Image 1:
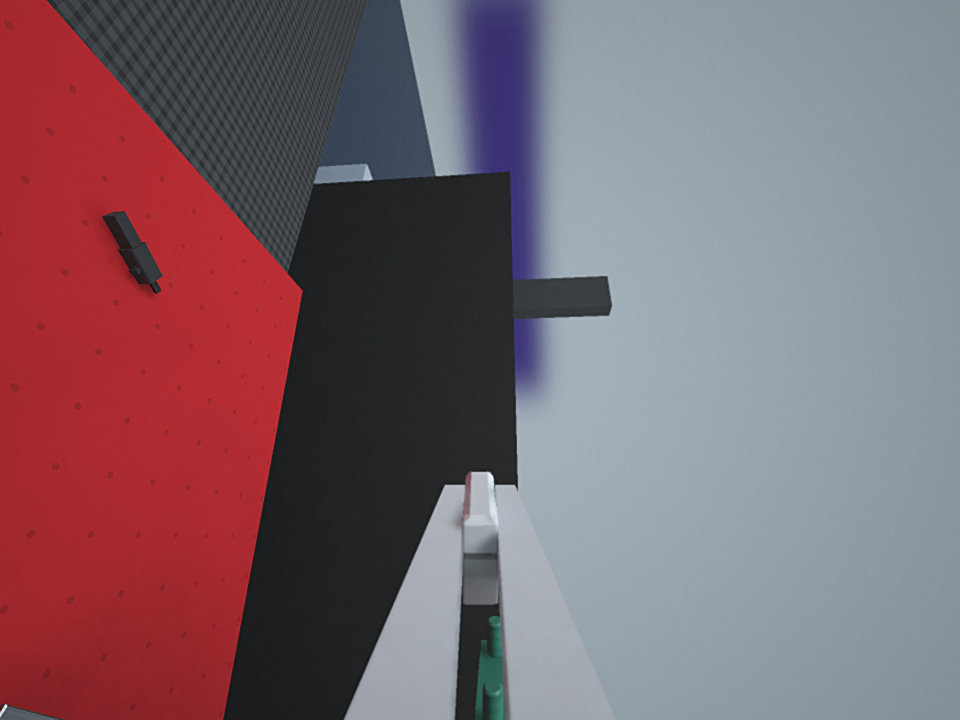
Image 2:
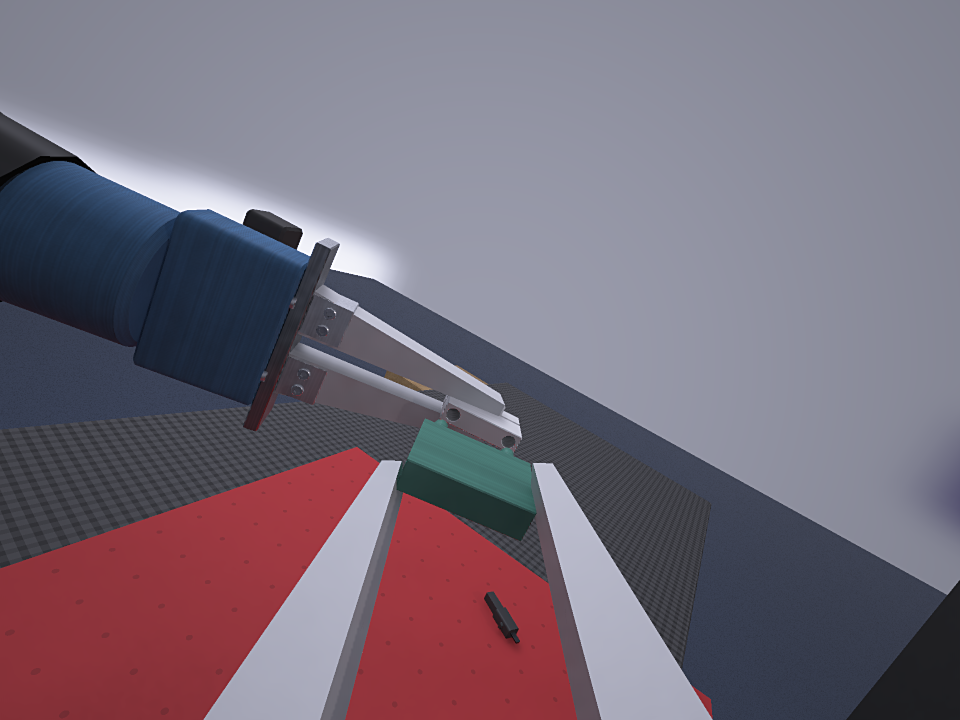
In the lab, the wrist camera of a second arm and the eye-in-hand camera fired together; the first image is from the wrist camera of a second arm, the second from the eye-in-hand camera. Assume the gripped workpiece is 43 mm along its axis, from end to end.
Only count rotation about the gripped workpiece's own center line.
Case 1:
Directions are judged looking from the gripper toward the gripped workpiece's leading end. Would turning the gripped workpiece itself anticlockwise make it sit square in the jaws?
Yes
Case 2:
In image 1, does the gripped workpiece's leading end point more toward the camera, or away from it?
Toward
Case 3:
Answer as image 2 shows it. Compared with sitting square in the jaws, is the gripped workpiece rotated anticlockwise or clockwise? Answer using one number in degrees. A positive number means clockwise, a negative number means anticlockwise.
22
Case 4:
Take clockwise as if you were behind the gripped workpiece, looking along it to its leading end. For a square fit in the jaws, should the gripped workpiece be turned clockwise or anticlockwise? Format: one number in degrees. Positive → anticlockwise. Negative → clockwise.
22
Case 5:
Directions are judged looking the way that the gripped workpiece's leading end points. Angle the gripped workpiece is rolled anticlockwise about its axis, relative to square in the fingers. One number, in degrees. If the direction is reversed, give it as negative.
-22
